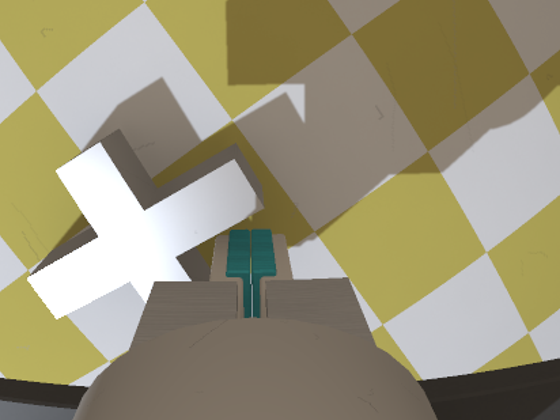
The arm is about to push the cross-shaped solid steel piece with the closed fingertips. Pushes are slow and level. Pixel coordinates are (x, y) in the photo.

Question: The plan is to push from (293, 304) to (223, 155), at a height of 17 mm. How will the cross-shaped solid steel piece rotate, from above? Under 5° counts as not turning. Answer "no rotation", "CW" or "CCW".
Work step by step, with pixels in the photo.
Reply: In the photo, it goes mostly up.
The center of mass is at (144, 233). Projected to the push's height, it's at (140, 240).
The push's line passes right of the center of mass.
Pushing up, right of the center of mass, turns it counterclockwise.
Answer: CCW
